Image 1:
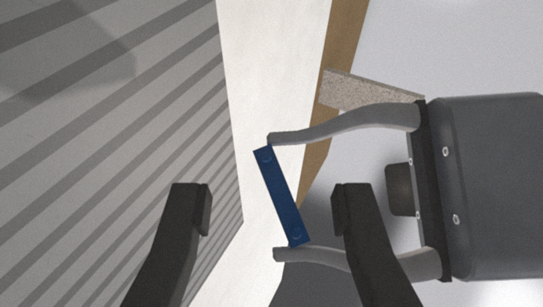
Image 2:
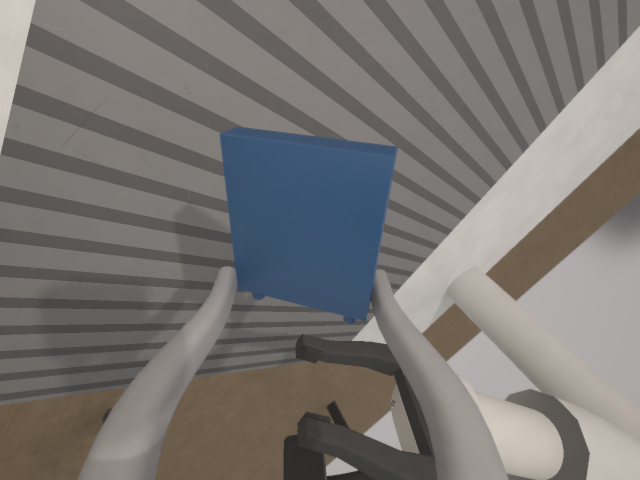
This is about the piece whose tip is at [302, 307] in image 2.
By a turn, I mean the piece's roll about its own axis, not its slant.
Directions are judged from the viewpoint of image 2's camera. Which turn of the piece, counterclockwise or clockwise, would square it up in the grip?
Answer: Counterclockwise
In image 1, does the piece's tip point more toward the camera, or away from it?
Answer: Toward
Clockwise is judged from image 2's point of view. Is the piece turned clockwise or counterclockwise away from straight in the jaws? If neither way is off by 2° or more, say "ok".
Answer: Clockwise
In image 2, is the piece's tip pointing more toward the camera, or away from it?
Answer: Away
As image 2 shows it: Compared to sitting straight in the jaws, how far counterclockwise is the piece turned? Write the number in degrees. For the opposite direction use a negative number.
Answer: -19
